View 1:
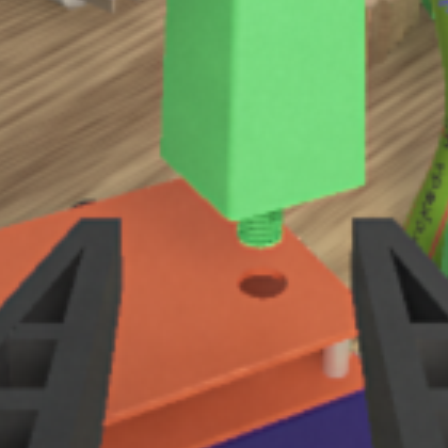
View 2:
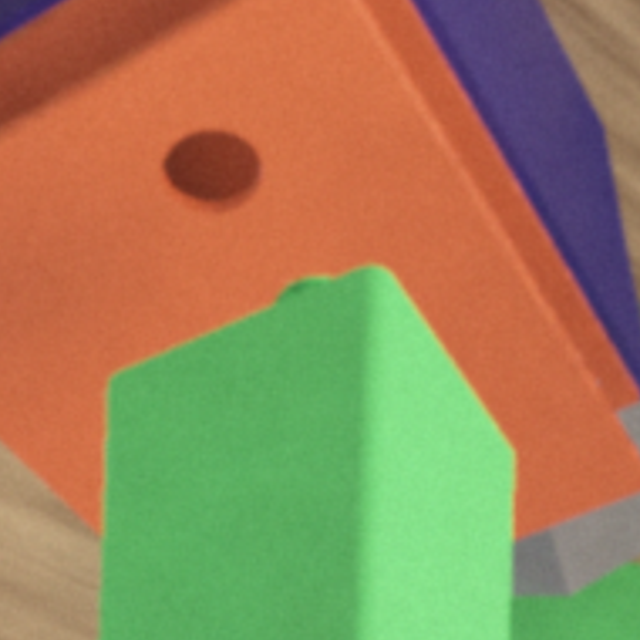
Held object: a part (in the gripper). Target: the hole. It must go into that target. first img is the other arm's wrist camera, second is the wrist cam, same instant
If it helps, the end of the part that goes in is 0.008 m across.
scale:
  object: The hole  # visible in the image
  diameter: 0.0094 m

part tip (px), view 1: (259, 236)
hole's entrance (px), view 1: (262, 282)
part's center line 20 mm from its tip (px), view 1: (261, 132)
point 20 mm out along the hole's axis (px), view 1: (266, 192)
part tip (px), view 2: (317, 307)
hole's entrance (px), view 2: (212, 172)
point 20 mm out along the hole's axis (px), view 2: (213, 327)
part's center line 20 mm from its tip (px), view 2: (311, 483)
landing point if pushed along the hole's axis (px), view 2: (310, 178)
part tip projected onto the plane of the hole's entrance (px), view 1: (256, 313)
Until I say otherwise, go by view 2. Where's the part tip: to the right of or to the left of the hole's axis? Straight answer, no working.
right
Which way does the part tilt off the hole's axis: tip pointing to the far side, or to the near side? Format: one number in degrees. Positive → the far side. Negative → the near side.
-1
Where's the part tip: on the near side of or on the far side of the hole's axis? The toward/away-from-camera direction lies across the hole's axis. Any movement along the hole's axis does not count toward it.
far side
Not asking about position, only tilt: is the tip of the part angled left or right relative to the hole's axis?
right
